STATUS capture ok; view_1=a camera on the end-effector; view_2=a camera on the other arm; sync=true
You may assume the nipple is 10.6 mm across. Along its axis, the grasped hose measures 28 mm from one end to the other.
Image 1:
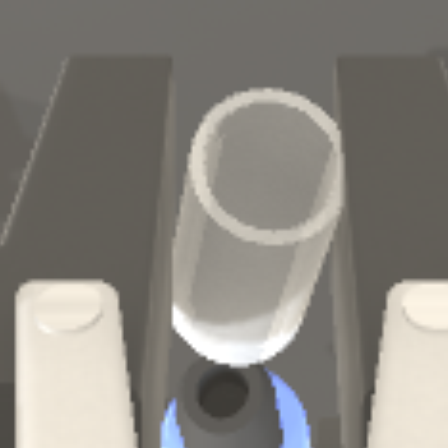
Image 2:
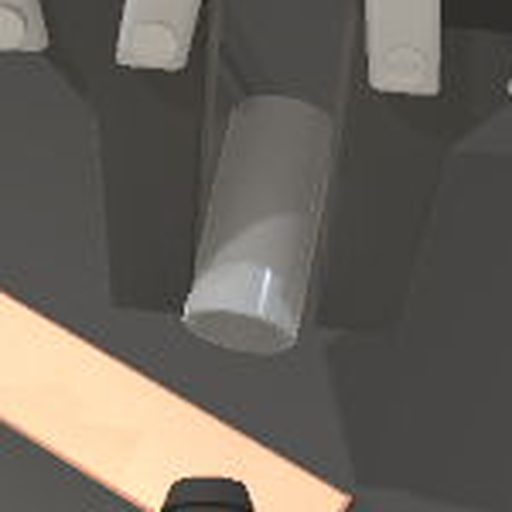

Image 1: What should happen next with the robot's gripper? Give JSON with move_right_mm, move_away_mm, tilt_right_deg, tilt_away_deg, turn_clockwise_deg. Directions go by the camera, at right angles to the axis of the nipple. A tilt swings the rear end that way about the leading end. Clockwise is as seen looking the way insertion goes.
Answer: {"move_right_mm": -3.3, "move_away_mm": -1.0, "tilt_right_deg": -10, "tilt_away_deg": 5, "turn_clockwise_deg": 0}

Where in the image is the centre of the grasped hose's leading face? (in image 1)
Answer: (236, 292)

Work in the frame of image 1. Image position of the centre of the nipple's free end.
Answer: (222, 391)

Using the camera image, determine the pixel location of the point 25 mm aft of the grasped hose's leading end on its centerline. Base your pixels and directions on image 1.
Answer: (267, 177)

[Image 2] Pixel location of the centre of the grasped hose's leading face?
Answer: (238, 332)

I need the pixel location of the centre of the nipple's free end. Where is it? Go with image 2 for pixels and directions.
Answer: (208, 486)

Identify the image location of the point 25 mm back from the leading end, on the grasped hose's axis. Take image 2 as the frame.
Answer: (280, 142)

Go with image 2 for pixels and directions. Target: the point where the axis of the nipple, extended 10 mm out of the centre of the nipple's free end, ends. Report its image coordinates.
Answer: (210, 399)

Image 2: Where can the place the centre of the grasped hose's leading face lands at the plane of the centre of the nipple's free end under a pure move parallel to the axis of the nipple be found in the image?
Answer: (235, 491)

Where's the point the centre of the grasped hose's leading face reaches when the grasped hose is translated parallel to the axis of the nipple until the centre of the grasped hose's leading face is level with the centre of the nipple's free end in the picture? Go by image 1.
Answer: (252, 371)

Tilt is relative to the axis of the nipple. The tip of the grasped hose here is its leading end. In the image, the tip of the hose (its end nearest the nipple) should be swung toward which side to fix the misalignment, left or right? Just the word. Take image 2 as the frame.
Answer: right
